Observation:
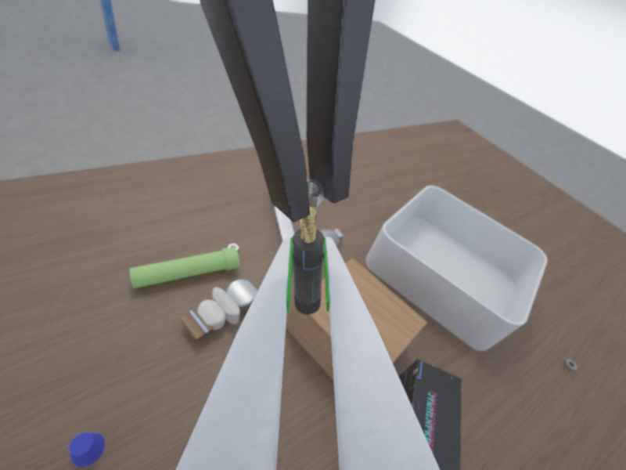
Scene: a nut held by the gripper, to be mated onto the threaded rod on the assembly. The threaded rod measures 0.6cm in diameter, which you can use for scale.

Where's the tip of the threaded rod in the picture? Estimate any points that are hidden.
(308, 211)
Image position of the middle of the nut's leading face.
(308, 198)
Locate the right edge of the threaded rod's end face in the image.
(316, 211)
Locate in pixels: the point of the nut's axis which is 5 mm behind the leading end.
(309, 188)
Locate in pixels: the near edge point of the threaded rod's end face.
(308, 216)
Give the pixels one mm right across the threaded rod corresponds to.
2.6
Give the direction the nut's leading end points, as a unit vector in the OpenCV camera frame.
[-0.05, 0.66, 0.75]
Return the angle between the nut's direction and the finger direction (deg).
11 degrees
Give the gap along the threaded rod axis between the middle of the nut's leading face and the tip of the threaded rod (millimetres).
6 mm
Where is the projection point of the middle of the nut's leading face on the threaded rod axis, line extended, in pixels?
(308, 198)
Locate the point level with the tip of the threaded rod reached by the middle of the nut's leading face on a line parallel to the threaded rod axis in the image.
(308, 211)
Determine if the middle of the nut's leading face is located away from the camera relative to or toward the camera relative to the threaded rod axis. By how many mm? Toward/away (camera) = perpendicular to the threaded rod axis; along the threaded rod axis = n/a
0 mm
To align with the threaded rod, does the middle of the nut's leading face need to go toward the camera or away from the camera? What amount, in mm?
0 mm
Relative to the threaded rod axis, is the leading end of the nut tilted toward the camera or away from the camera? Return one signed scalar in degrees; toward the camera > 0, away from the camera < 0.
-2
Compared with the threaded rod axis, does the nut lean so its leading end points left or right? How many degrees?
left, 3 degrees
